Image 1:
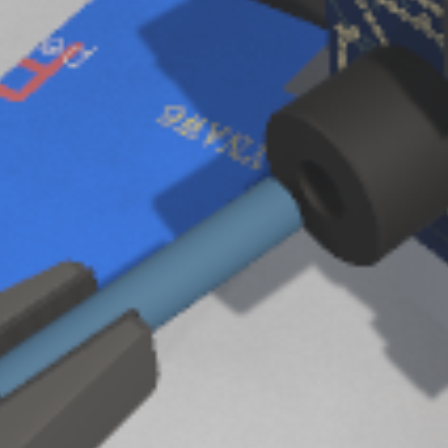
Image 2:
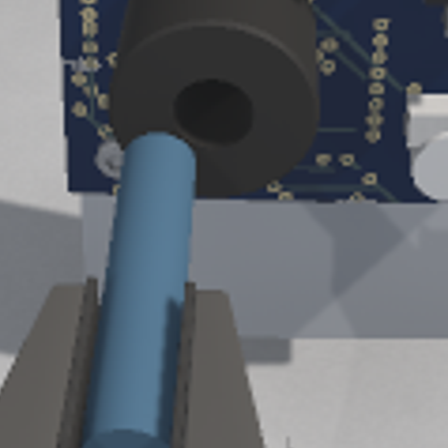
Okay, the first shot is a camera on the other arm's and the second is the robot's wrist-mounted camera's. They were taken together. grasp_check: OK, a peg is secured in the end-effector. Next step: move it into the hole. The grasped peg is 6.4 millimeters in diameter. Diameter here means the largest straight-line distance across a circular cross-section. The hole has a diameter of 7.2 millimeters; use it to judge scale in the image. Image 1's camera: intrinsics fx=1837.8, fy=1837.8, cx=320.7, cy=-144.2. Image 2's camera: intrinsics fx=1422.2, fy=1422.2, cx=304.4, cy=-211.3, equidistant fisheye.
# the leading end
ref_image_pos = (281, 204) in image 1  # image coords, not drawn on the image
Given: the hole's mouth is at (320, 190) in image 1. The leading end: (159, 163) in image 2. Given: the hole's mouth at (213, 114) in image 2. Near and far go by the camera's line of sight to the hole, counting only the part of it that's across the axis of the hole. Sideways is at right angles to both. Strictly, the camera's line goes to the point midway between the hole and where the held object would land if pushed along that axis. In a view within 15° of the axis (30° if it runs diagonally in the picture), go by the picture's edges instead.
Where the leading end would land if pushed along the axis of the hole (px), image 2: (160, 152)
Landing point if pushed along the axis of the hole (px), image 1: (293, 196)
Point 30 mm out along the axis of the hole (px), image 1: (81, 354)
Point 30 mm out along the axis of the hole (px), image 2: (194, 347)
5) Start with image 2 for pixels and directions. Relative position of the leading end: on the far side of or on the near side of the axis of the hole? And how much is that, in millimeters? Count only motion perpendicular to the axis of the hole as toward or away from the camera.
Far side, 4.7 mm
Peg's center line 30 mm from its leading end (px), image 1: (47, 366)
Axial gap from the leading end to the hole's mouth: 1.7 mm
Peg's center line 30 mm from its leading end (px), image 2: (133, 400)
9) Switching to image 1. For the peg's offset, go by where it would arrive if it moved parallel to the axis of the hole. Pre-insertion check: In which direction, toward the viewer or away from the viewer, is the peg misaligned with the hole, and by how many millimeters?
Away from the viewer, 6.2 mm
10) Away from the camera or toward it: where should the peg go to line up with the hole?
Toward it
